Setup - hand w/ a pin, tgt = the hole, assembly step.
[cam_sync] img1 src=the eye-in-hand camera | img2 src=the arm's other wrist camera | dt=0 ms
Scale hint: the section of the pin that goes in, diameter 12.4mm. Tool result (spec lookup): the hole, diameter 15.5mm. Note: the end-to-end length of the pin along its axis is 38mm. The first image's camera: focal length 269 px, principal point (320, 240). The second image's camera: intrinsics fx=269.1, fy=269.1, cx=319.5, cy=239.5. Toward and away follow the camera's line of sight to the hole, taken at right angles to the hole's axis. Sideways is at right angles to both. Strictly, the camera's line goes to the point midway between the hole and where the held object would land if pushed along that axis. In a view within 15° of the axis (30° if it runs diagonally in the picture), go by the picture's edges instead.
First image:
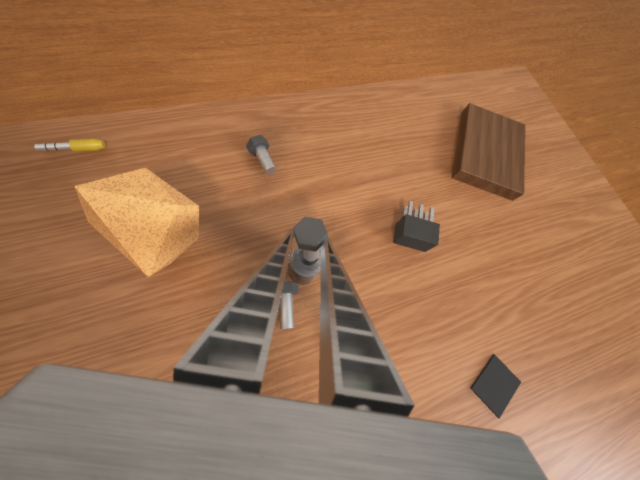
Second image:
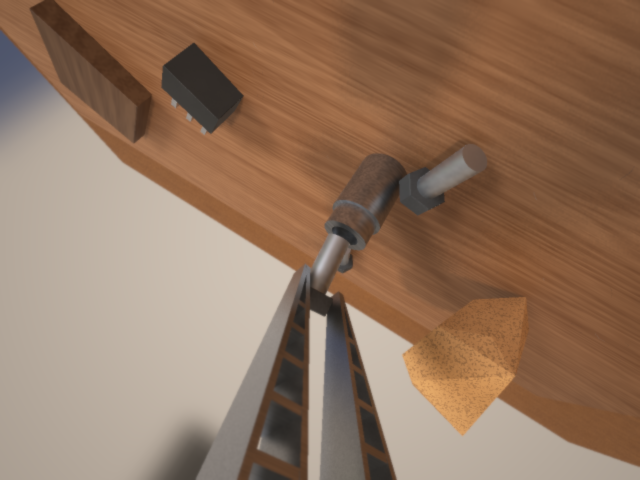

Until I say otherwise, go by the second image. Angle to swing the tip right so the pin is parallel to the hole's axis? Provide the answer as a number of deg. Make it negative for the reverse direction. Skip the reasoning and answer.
5.9

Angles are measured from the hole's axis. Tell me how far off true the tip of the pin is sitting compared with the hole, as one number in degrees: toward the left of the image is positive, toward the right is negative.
5.9°

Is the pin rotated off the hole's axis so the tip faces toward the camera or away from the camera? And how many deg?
Toward, 9.0 degrees

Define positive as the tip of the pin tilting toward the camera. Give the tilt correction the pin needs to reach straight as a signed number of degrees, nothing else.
-9.0

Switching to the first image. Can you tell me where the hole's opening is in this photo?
(308, 256)

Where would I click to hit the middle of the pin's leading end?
(311, 254)

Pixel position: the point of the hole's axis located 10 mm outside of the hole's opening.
(310, 252)

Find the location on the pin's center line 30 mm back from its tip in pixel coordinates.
(310, 236)

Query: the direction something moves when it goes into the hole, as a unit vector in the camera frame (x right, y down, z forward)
[-0.16, 0.34, 0.93]

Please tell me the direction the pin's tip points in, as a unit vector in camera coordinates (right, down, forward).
[-0.02, 0.45, 0.89]

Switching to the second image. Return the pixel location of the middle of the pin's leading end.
(338, 239)

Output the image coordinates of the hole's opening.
(344, 236)

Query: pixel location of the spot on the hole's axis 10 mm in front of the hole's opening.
(335, 251)

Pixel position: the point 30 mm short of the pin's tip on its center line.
(313, 291)

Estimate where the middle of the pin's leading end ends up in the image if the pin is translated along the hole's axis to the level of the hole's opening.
(341, 234)

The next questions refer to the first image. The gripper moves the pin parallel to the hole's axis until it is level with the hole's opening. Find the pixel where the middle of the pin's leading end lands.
(310, 255)
